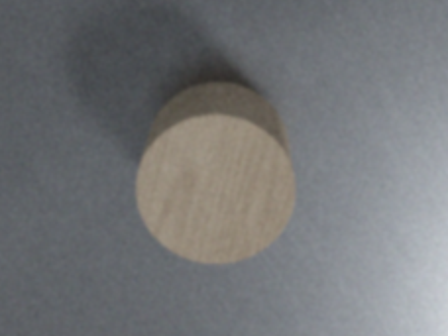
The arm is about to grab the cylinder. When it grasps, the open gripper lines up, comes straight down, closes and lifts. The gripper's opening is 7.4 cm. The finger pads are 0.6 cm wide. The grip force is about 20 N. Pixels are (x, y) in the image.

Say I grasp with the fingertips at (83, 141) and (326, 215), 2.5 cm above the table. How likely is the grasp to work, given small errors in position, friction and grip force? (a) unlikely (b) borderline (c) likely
c
